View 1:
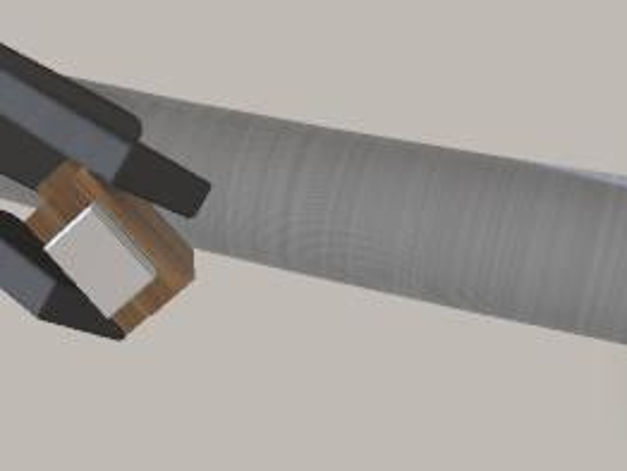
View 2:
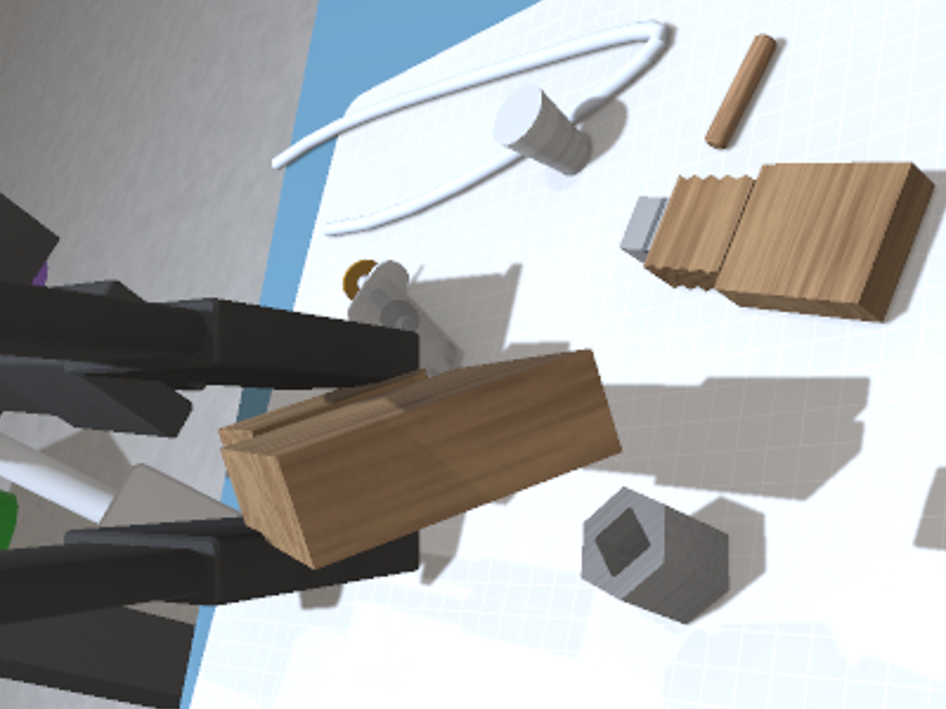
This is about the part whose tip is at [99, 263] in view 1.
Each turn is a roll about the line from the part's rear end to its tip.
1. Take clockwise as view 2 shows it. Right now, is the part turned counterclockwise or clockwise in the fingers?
Counterclockwise
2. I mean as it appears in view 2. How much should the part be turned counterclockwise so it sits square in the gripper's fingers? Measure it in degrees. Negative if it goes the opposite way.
-19
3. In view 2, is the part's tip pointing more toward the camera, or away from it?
Away
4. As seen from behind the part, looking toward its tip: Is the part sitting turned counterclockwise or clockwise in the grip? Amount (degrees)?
Counterclockwise, 19°
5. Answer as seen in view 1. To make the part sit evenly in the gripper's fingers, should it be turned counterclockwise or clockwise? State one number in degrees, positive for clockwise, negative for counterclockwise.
-19
